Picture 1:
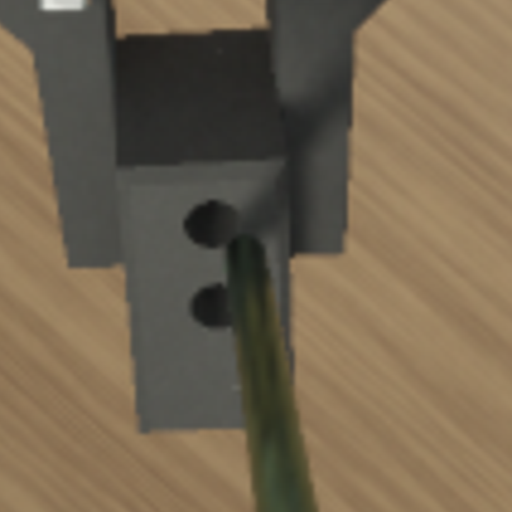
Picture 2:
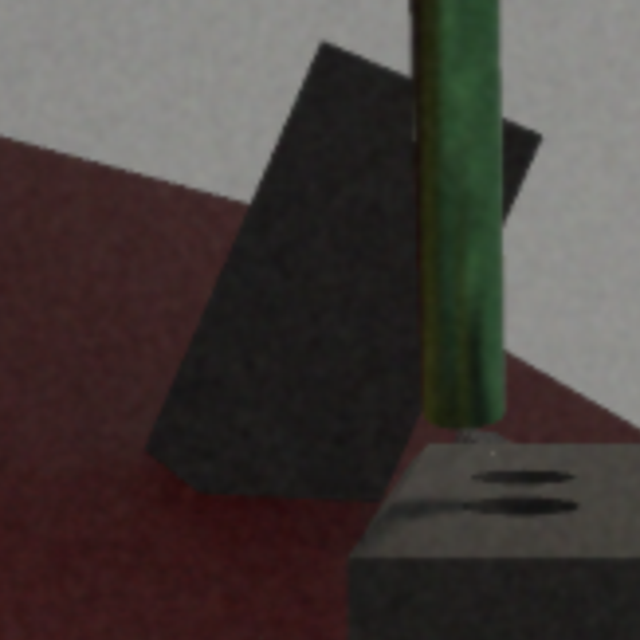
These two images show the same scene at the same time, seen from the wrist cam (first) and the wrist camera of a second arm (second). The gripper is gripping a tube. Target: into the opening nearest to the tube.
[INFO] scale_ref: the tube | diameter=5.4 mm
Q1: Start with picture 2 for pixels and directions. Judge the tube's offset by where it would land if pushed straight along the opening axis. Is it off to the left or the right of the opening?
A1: left
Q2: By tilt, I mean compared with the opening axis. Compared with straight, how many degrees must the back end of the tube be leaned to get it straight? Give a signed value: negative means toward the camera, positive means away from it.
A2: +22°
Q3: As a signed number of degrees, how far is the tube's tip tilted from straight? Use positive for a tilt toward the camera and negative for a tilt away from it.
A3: -22°
